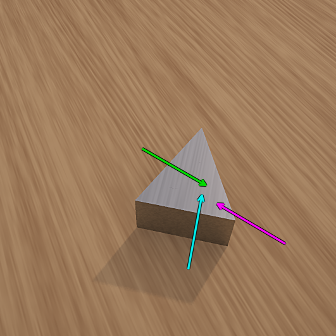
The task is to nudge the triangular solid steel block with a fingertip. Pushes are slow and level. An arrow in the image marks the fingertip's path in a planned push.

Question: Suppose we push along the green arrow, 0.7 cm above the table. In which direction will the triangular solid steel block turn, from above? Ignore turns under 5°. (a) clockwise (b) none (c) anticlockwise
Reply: a
